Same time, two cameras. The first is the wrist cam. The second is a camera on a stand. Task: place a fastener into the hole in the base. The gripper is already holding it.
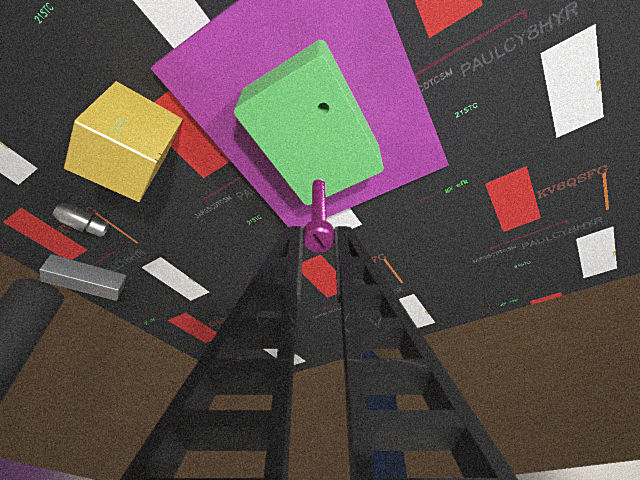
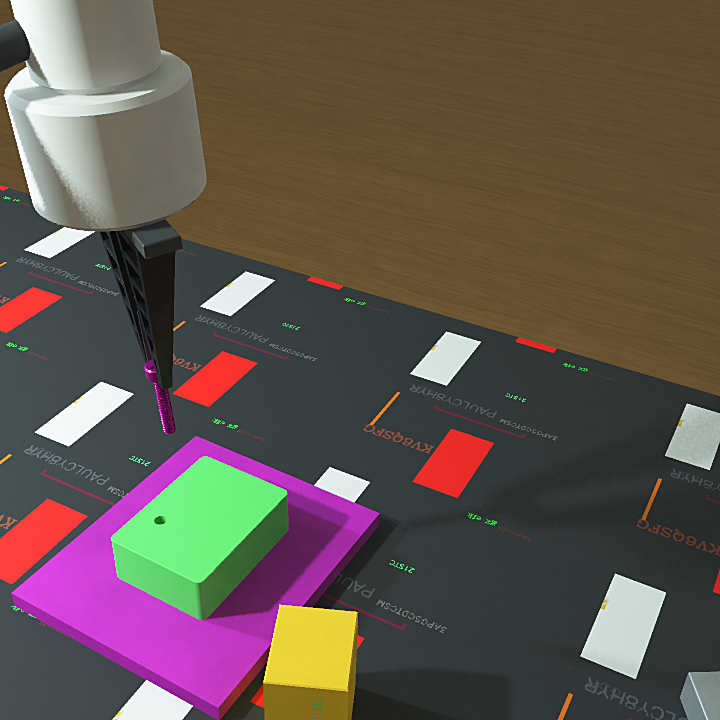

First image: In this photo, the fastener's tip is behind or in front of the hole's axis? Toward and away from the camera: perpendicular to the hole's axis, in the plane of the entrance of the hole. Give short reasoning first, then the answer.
The first image: leading end at [318, 184], hole at [323, 108]
The second image: leading end at [170, 430], hole at [160, 520]
Let g be the gap along the axis, d the offset away from the first image's camera, and s the offset to the right in the first image
s ≈ -1.8 mm
In the first image it looks 31.4 mm out along the axis: 0.41 g + 0.91 d + 0.01 s = 31.4
In the second image it looks 41.3 mm out along the axis: 0.73 g + 0.18 d + 0.66 s = 41.3
Solving: g = 55.9 mm, d = 9.3 mm
Final answer: behind
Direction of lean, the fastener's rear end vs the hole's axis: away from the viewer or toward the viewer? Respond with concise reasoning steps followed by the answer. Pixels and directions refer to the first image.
Leading end at [318, 184]
30 mm back along its center line: [318, 226]
If it were straight, that would be at [318, 230]
The difference has a component of 4.4 px toward the viewer
At about 1.93 px/mm, that's 4.4 / 1.93 = 2.3 mm
Its rear end leans asin(2.3 / 30) = 4° that way, so its leading end points away from the viewer
Final answer: toward
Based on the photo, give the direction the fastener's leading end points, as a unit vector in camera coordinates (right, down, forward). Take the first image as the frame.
[0.00, -0.65, 0.76]
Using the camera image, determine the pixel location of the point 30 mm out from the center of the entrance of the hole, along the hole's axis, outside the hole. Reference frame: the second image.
[155, 475]
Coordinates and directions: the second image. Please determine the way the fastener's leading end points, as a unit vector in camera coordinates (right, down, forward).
[0.04, 0.81, 0.59]
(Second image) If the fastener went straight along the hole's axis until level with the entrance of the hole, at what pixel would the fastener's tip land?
[178, 516]
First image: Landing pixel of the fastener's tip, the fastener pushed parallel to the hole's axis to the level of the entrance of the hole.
[319, 124]
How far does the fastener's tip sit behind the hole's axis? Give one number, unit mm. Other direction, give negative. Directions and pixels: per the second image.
+0.7
